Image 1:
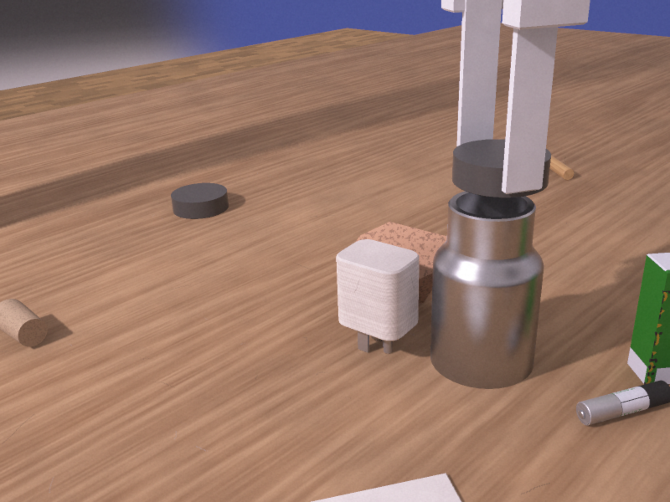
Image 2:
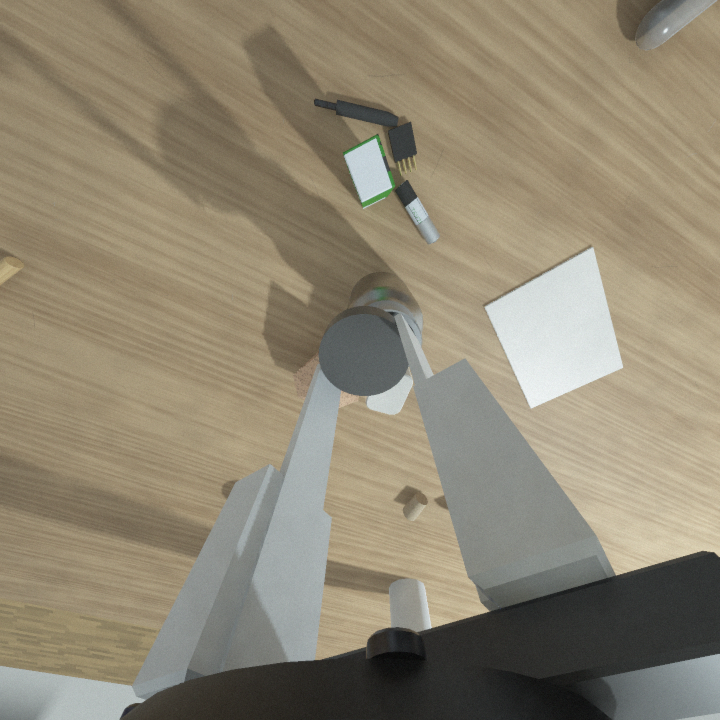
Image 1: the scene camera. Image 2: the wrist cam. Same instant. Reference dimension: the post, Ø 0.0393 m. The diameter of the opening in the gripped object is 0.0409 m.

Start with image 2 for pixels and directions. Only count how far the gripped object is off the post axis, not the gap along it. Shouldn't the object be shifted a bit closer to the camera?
No

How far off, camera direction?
2.8 mm too close to the camera.

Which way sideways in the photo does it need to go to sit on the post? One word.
right

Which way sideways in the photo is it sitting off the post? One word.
left
